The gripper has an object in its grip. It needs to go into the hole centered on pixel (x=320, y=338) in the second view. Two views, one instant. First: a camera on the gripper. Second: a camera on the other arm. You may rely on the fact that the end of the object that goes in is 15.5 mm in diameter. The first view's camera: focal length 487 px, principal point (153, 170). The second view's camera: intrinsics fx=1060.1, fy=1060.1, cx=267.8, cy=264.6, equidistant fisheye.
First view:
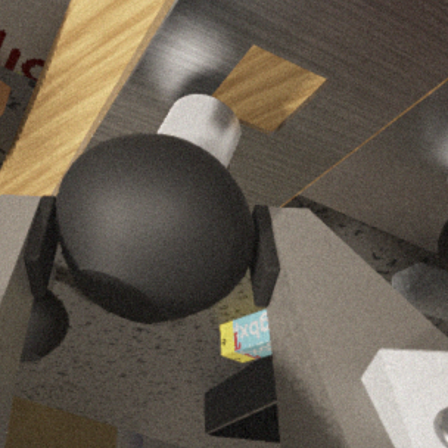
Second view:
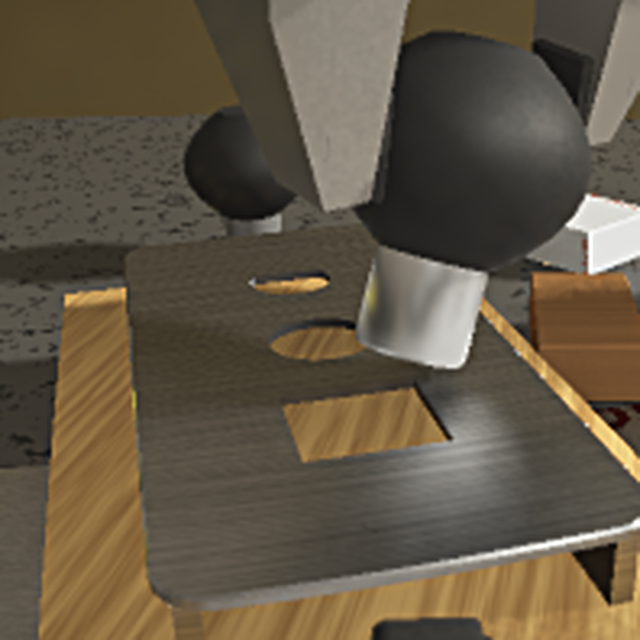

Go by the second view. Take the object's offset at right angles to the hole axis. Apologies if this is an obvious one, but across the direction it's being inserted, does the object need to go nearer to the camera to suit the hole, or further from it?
further
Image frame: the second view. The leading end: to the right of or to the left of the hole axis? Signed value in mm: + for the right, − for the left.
12.6
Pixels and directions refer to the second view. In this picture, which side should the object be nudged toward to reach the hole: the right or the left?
It should be nudged toward the left.
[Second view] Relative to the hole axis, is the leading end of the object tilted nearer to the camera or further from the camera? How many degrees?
nearer, 14 deg
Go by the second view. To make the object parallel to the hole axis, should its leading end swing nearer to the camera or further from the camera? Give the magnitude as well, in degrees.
further, 14 deg
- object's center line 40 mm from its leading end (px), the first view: (123, 283)
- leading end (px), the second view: (408, 351)
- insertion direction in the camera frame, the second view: [0.07, 0.95, 0.32]
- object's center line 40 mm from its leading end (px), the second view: (481, 65)
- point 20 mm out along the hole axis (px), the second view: (313, 211)
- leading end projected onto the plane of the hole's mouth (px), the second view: (409, 380)
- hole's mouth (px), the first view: (196, 167)
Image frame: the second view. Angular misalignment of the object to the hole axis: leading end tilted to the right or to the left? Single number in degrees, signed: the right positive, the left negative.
-17
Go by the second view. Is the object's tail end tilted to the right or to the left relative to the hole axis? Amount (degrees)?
right, 17 deg
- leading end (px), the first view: (206, 122)
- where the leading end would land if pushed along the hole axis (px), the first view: (205, 107)
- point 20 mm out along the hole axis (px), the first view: (197, 236)
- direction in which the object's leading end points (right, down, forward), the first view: [0.40, -0.72, 0.57]
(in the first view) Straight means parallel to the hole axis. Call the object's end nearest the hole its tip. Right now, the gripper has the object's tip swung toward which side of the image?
Right
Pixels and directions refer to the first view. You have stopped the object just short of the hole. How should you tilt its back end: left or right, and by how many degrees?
Right, 21°
